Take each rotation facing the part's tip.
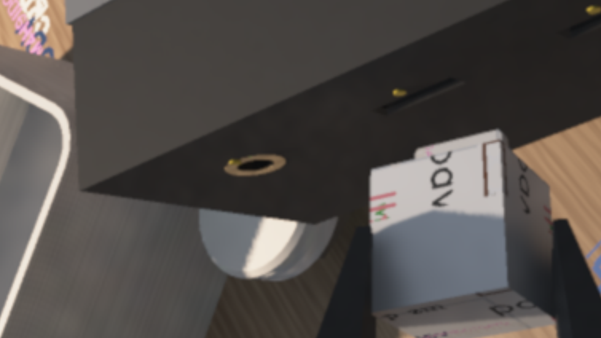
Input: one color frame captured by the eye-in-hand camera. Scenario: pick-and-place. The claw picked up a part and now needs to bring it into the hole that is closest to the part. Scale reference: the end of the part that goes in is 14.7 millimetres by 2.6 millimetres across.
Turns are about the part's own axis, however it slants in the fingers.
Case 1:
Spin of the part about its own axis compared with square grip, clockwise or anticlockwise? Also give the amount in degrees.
clockwise, 25.0 degrees

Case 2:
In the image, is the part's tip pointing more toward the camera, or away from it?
away

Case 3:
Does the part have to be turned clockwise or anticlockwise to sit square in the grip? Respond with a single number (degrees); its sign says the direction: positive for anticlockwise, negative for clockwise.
+25.0
